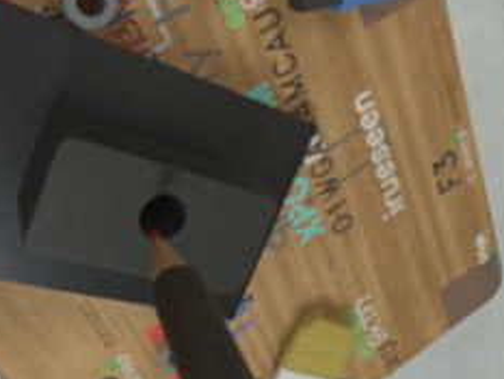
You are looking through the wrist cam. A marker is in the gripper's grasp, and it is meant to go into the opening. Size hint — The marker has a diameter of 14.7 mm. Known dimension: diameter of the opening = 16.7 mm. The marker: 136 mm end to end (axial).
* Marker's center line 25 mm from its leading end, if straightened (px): (179, 271)

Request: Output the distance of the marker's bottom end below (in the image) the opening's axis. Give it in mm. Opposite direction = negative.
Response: 0.9

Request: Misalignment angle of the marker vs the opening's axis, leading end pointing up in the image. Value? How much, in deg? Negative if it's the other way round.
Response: 4.2

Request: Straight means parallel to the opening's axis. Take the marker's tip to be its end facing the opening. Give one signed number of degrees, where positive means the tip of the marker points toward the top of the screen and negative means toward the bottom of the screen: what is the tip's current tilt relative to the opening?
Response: 4.2
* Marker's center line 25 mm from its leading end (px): (172, 278)
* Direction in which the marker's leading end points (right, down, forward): [-0.28, -0.35, 0.90]
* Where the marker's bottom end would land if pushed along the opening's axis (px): (146, 222)
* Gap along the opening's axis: 7.5 mm

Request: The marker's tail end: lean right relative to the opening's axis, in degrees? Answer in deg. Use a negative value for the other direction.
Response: -4.3
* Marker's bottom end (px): (152, 232)
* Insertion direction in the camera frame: [-0.35, -0.27, 0.90]

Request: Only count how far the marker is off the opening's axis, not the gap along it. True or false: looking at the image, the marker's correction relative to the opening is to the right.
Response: True

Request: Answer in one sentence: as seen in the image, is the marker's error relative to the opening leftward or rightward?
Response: Its error is leftward.
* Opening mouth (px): (162, 217)
